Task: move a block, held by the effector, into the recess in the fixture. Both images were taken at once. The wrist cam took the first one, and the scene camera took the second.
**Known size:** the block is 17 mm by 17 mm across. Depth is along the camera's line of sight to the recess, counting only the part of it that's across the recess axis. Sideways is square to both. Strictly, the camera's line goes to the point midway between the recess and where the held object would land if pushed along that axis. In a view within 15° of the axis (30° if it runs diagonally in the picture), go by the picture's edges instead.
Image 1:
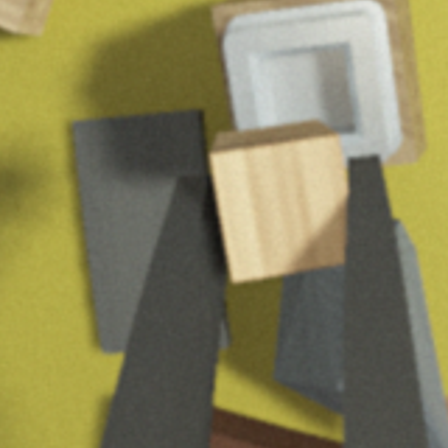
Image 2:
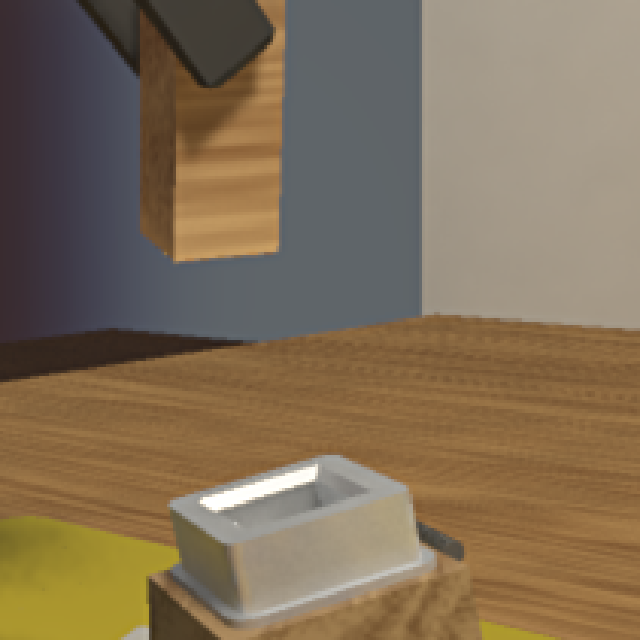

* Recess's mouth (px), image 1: (306, 98)
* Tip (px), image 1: (275, 175)
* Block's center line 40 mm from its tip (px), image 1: (285, 208)
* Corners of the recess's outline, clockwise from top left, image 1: (257, 60), (343, 49), (355, 135), (270, 145)
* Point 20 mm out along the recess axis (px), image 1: (292, 121)
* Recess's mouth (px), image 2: (283, 496)
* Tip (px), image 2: (207, 242)
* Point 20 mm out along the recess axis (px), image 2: (259, 378)
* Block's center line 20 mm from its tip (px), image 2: (209, 118)
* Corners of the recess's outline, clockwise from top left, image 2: (212, 500), (312, 470), (358, 492), (252, 524)
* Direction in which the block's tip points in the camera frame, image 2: [0.00, 0.95, 0.31]
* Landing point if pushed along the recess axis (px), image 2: (262, 502)
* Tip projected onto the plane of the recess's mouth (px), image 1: (308, 115)

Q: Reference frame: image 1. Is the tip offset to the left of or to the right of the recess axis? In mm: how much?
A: Right, 2 mm

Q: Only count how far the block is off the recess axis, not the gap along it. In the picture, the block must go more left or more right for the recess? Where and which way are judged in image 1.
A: More left

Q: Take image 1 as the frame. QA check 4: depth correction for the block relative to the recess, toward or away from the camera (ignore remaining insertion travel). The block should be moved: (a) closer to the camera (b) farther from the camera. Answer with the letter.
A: a

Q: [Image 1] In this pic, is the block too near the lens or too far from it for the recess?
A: Too far

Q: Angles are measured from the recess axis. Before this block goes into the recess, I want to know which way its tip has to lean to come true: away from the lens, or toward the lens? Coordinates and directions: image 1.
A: Toward the lens

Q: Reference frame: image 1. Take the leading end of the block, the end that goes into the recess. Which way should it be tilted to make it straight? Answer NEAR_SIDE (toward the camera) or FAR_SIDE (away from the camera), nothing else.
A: NEAR_SIDE

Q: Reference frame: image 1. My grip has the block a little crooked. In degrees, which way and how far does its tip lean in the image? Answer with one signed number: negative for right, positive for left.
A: 4°

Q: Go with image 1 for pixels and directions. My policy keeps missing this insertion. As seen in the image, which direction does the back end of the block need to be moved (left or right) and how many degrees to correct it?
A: Left, 4 degrees
